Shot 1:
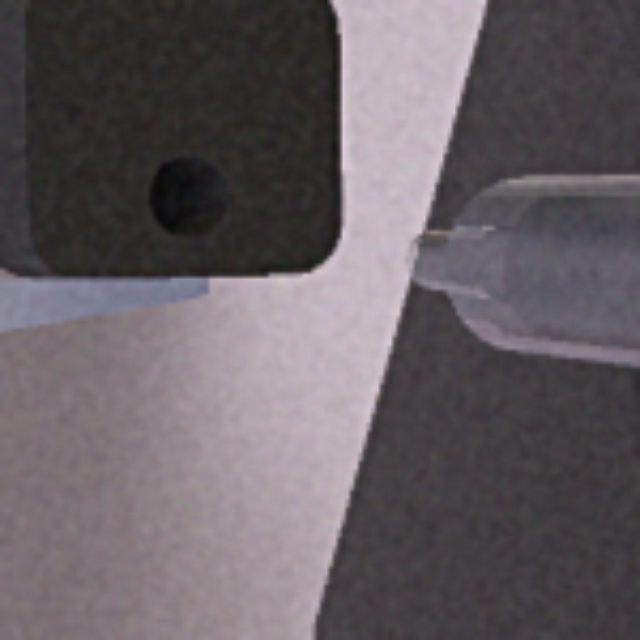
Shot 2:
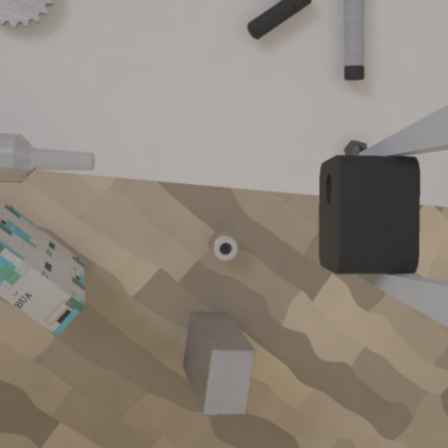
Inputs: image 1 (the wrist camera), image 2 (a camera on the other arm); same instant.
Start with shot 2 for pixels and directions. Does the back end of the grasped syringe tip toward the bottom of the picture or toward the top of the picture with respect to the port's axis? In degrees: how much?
1 deg up
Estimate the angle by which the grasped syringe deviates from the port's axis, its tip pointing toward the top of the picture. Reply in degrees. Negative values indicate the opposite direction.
-1
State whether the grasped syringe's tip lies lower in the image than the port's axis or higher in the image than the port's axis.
Higher
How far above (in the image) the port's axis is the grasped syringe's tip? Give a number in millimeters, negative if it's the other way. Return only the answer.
6.2
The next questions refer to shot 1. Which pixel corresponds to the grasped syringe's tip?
(432, 259)
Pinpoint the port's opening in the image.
(188, 196)
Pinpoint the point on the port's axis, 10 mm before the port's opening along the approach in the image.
(220, 194)
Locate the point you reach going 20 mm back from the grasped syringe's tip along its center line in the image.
(538, 265)
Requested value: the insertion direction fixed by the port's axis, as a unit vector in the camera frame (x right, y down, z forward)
[-0.33, -0.05, 0.94]
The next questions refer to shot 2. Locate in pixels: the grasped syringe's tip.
(93, 161)
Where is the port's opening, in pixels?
(328, 188)
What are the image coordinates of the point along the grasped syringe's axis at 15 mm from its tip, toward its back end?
(31, 159)
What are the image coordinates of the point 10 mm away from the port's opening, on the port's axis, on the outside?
(292, 188)
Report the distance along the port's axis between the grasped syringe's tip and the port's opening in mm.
61.7 mm
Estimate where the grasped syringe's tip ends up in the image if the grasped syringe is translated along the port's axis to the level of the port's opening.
(328, 165)
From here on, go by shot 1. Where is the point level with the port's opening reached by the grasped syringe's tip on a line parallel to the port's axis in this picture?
(190, 259)
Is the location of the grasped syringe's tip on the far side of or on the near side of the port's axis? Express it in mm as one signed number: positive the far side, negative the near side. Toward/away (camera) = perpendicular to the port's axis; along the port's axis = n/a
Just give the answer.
0.0
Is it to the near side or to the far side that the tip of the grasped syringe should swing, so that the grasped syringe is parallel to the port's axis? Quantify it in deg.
1 deg to the near side
